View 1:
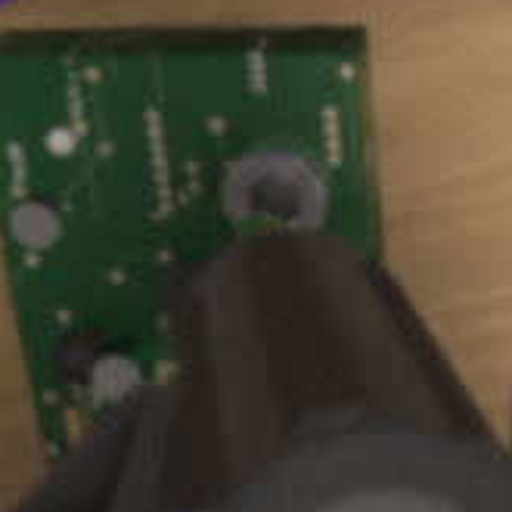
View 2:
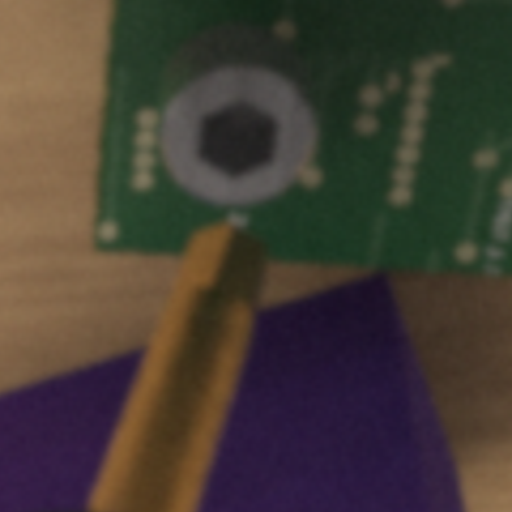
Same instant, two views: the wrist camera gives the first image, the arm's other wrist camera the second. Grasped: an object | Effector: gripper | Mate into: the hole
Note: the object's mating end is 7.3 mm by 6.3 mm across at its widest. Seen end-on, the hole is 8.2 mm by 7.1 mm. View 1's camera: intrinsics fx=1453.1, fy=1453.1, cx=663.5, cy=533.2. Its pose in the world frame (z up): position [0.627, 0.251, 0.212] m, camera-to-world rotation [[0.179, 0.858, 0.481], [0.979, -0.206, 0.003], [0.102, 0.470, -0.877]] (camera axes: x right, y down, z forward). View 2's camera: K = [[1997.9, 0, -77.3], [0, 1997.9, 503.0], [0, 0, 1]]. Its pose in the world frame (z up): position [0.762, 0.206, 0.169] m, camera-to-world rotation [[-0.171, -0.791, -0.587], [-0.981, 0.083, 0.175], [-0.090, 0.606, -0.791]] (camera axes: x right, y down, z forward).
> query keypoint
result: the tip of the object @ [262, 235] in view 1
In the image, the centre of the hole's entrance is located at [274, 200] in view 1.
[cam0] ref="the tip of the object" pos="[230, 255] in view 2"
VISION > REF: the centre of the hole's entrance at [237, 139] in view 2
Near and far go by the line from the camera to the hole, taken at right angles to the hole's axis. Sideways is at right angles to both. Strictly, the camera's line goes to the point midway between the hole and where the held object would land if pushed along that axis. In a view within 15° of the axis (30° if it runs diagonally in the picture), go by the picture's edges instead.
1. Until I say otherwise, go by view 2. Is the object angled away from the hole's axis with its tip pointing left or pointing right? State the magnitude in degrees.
Right, 13 deg
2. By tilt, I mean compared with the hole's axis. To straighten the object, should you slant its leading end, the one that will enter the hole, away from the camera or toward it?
away
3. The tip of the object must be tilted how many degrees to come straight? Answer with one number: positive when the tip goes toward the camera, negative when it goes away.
-2°
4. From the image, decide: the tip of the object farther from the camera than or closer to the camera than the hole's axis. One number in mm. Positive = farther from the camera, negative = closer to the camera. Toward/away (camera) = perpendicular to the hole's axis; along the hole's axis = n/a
0
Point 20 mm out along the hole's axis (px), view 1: [253, 241]
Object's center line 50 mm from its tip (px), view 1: [297, 340]
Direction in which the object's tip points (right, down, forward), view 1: [-0.31, -0.39, 0.87]
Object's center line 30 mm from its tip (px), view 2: [153, 478]
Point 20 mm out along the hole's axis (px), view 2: [246, 250]
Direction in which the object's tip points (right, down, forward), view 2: [0.30, -0.63, 0.72]
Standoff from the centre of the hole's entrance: 20 mm
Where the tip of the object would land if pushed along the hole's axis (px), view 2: [223, 146]
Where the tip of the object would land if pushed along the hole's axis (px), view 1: [282, 195]
